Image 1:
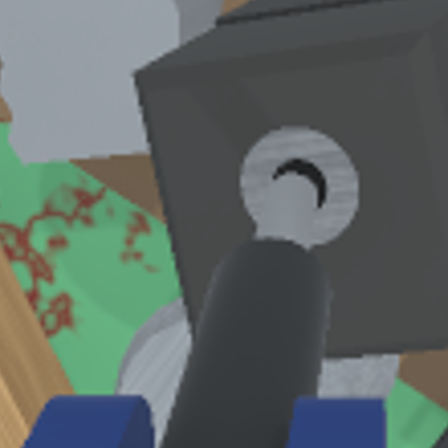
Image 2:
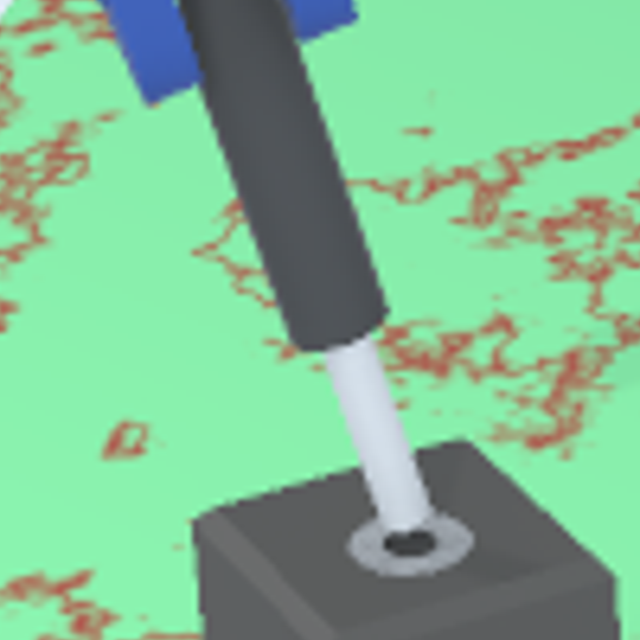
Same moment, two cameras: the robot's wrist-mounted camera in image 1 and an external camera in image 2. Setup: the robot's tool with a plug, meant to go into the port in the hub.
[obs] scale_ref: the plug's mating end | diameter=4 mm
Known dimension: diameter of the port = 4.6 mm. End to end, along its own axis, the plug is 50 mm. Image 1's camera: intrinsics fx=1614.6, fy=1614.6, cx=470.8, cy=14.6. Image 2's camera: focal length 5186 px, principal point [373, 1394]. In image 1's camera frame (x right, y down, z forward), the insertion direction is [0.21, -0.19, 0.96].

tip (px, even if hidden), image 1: [292, 195]
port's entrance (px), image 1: [299, 187]
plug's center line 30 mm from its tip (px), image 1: [252, 378]
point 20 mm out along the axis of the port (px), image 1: [205, 275]
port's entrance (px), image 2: [410, 543]
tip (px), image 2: [409, 523]
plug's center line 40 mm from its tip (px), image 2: [247, 63]
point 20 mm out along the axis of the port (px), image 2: [396, 311]
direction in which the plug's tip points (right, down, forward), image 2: [0.30, 0.75, 0.60]
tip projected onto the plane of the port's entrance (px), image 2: [410, 543]
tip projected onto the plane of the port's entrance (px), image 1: [299, 188]
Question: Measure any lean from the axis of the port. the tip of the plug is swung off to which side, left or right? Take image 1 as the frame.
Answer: left
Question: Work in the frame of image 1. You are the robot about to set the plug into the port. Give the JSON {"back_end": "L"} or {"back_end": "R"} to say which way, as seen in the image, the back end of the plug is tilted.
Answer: {"back_end": "R"}
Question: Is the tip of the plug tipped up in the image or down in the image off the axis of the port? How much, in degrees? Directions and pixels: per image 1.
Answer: up, 4 degrees
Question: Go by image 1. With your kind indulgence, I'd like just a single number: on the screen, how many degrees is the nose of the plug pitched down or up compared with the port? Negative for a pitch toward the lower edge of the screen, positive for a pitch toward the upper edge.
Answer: +4°
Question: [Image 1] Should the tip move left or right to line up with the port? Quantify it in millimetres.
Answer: 0 mm
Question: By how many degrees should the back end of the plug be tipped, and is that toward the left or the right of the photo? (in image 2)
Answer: 14°, toward the right.
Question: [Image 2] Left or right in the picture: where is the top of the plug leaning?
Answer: Left
